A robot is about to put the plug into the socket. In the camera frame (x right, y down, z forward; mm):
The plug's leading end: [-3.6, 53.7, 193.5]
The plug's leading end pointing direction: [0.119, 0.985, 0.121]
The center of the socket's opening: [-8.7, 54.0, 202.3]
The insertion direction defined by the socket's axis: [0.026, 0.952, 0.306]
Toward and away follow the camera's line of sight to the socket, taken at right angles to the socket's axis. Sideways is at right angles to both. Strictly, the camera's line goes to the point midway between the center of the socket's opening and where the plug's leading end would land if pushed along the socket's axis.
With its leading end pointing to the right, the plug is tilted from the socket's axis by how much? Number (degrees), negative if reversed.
5

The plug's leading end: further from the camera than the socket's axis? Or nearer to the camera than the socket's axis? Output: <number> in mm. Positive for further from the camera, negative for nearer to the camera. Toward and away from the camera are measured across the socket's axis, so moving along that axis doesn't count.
-8.5

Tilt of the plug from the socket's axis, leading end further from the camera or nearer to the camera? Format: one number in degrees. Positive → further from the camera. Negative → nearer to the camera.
-11

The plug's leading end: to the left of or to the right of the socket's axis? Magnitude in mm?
Right, 4.8 mm
